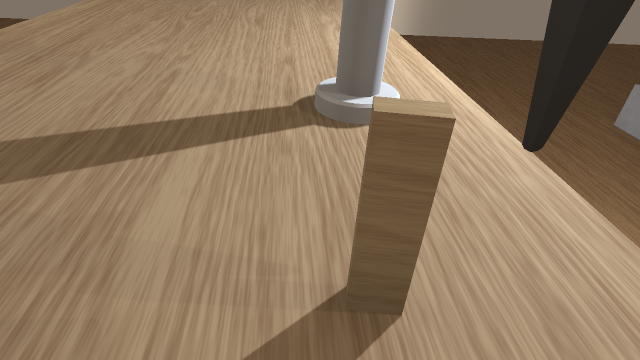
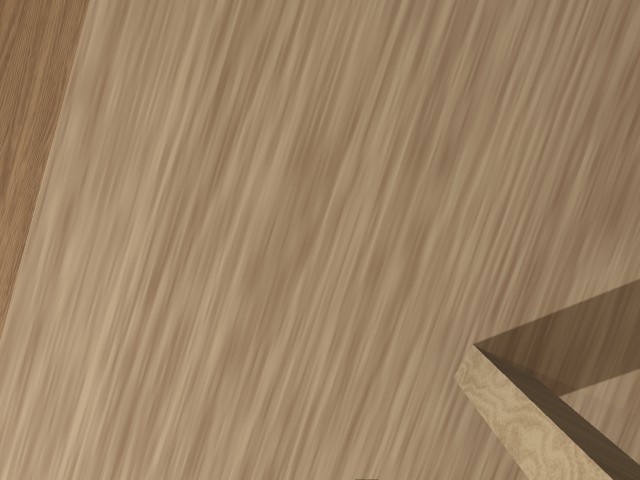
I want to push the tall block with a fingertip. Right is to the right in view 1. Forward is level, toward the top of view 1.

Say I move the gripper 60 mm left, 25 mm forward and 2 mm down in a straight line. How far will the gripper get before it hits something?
All the way
